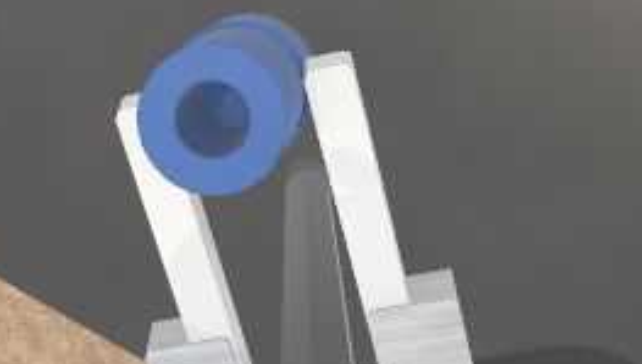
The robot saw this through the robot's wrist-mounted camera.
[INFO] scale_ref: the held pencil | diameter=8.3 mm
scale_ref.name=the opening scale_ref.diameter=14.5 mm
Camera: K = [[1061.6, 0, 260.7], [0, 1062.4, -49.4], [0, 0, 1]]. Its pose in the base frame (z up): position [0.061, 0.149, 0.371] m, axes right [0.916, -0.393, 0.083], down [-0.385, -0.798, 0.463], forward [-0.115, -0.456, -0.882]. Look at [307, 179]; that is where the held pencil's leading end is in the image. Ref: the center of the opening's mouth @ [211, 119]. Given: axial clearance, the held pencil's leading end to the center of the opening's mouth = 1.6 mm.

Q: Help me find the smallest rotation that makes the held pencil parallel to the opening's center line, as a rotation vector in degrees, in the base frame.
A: [-2, -4, 2]

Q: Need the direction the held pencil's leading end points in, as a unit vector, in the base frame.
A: [-0.08, -0.46, -0.89]

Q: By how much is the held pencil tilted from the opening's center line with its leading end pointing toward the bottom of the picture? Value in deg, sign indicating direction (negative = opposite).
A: 0

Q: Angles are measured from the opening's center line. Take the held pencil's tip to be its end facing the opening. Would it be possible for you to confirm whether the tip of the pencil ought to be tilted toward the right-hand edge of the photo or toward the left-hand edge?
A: It ought to be tilted toward the right-hand edge.

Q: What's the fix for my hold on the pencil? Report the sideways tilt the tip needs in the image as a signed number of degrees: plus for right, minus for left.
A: 5°

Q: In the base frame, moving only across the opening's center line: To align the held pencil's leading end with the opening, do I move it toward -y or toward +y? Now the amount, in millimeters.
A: 14.6 mm +y

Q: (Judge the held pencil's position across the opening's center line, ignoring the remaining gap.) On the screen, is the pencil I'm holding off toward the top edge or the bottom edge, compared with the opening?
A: bottom

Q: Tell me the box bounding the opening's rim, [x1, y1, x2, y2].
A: [174, 81, 249, 157]

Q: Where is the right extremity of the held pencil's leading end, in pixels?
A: [324, 179]

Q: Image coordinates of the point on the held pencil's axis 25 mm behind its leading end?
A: [309, 215]

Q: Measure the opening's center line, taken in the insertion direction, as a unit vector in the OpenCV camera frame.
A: [0.12, -0.01, 0.99]

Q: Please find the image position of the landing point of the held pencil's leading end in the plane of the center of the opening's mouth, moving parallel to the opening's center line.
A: [308, 177]

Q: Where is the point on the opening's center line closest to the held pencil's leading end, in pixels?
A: [210, 121]

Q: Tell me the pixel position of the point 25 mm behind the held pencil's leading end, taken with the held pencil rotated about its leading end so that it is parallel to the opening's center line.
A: [295, 214]
